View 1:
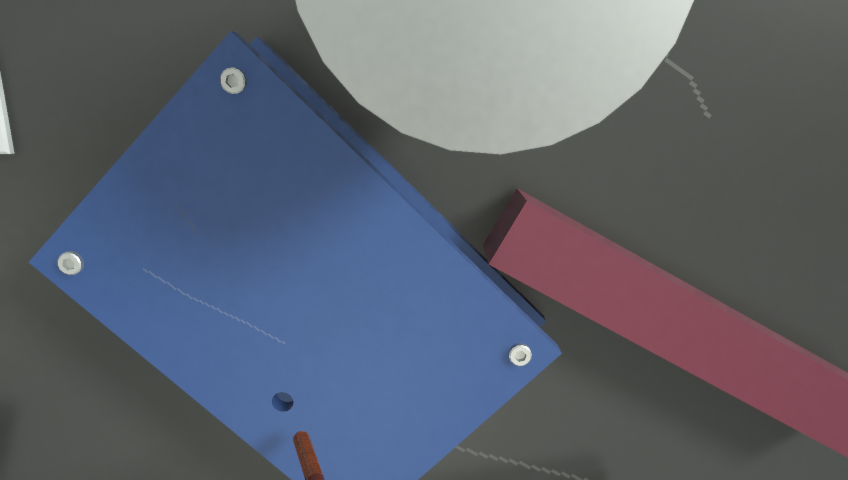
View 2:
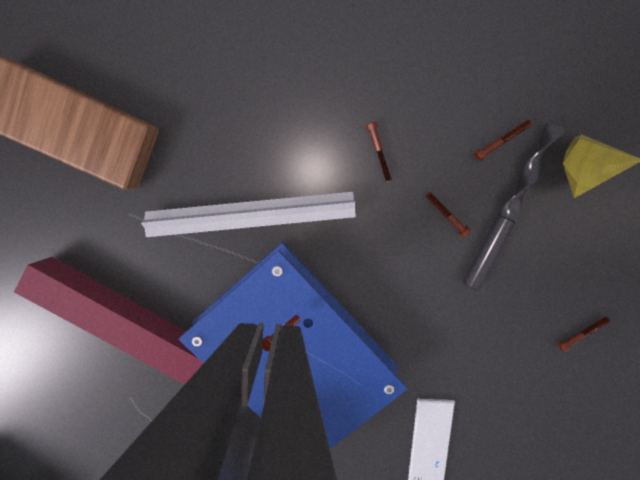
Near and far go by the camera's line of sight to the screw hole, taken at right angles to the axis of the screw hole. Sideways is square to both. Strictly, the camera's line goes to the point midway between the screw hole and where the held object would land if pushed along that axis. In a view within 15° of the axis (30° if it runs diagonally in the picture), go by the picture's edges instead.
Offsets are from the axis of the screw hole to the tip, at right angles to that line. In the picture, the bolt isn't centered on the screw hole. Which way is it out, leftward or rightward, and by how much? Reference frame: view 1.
Rightward, 5.6 mm
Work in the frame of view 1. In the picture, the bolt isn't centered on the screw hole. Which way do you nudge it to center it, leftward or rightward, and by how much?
Leftward, 5.6 mm
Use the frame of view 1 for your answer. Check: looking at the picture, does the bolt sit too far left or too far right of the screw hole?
Too far right
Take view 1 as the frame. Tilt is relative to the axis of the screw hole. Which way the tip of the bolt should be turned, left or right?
It should be turned to the right.
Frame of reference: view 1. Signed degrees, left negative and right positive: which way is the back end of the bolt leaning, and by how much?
+19.5°
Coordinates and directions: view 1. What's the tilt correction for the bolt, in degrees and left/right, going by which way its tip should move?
19.5° right
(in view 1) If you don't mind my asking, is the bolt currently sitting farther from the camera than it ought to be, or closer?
farther
